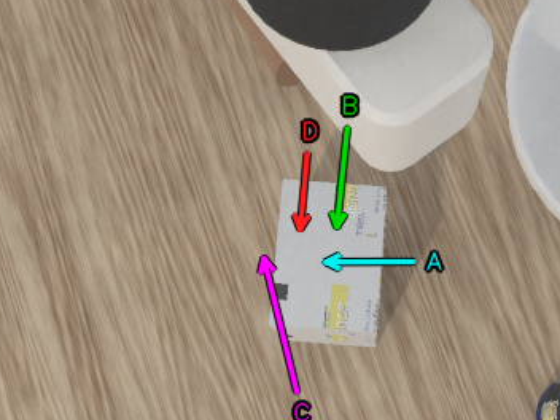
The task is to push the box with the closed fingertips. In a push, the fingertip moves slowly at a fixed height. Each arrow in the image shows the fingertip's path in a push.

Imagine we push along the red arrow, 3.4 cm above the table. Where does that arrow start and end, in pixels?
From (307, 153) to (300, 229)

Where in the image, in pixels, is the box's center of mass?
(332, 268)

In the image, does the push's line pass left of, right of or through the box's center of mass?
Left of it

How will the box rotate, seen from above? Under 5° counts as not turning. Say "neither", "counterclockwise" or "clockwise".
counterclockwise
